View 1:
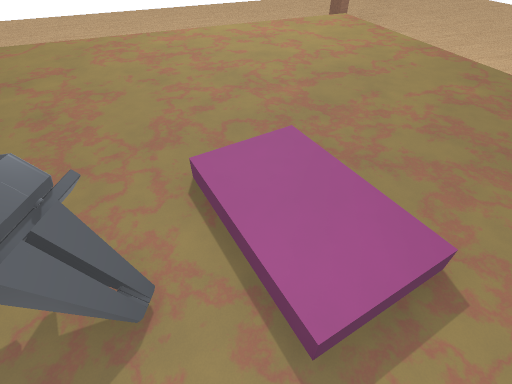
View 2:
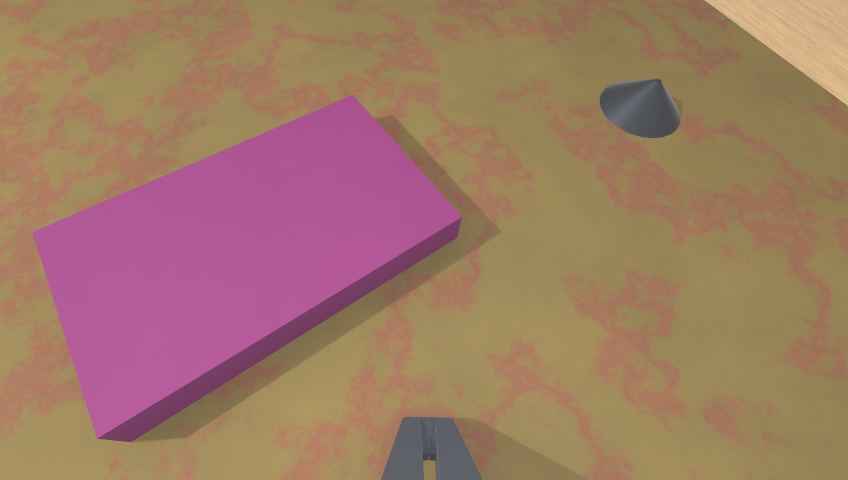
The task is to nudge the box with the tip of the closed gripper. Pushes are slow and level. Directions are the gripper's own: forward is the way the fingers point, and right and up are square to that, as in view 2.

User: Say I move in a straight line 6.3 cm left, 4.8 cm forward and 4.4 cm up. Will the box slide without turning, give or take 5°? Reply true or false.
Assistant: true

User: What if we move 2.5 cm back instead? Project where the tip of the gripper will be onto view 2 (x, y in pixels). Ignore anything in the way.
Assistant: (430, 476)

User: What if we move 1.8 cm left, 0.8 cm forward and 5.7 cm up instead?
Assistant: (385, 277)
